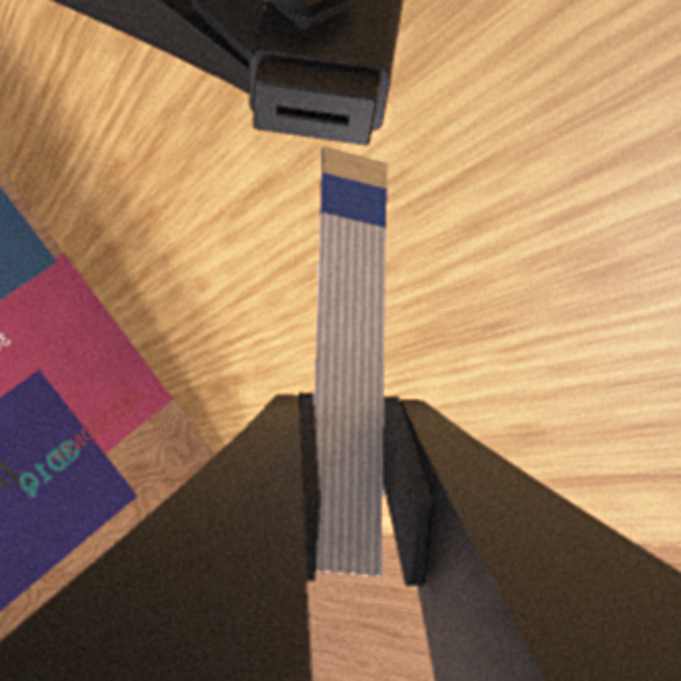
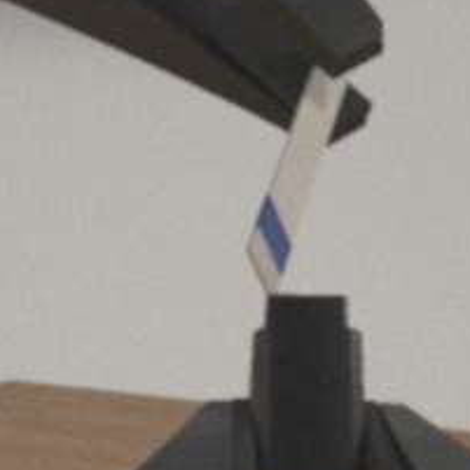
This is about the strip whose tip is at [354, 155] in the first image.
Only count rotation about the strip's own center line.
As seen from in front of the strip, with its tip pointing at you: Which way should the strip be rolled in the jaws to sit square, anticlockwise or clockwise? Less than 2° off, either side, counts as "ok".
clockwise
